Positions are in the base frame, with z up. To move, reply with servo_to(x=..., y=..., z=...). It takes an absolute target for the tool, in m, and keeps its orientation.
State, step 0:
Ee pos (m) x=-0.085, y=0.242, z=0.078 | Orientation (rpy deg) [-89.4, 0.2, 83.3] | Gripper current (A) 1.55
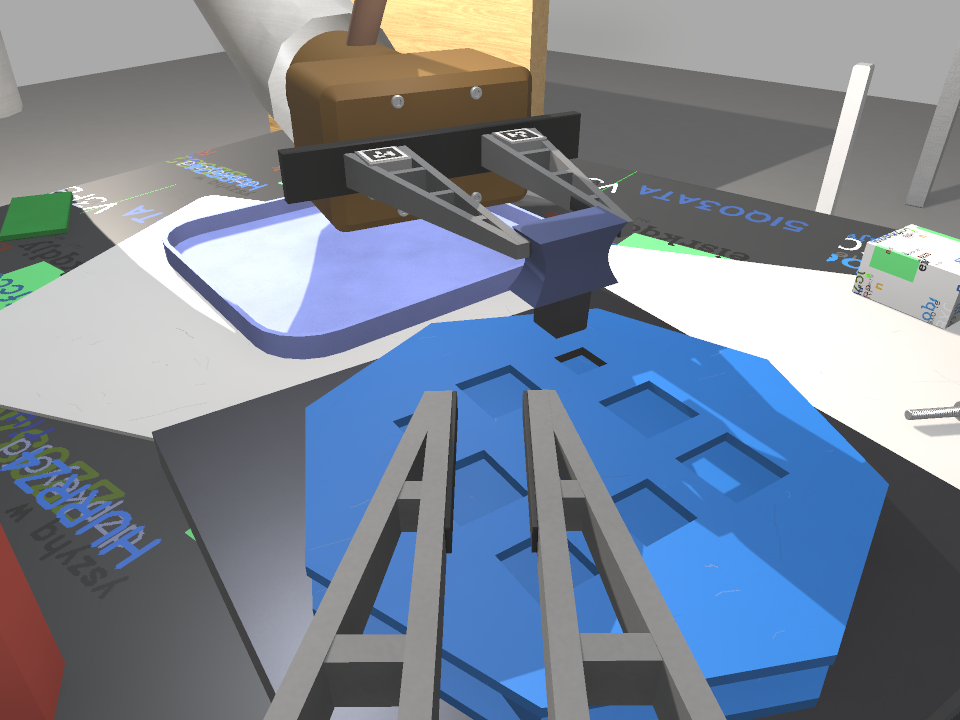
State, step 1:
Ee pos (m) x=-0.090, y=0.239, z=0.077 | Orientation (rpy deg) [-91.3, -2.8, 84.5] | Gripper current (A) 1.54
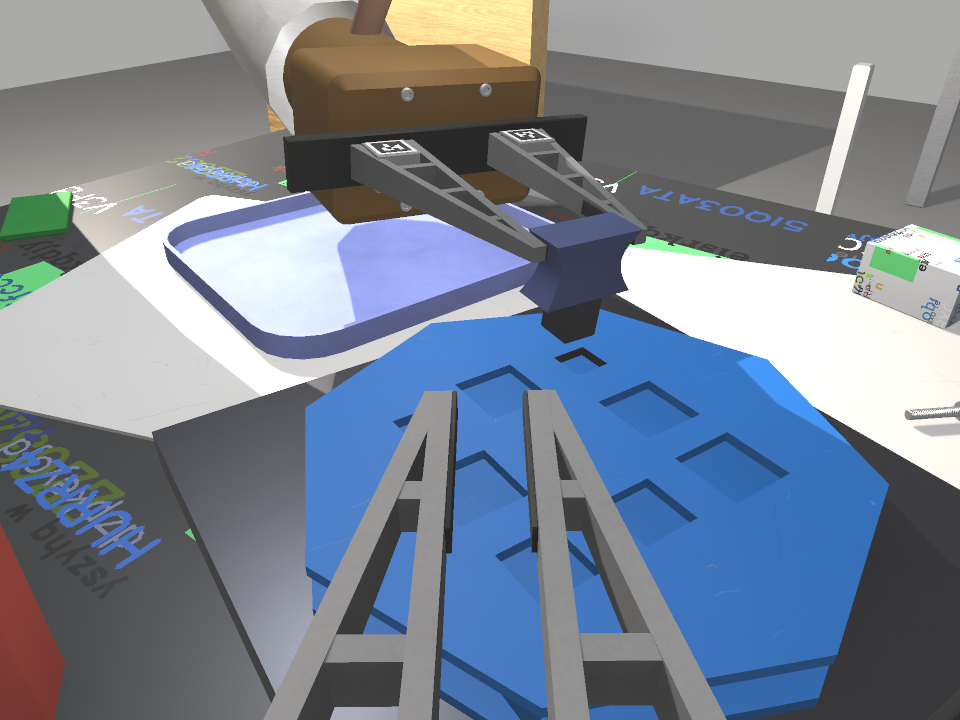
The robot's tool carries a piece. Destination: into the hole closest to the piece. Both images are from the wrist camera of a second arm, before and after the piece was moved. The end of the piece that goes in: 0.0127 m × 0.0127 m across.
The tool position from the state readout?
x=-0.090, y=0.239, z=0.077

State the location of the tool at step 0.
x=-0.085, y=0.242, z=0.078

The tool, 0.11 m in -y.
servo_to(x=-0.090, y=0.129, z=0.077)
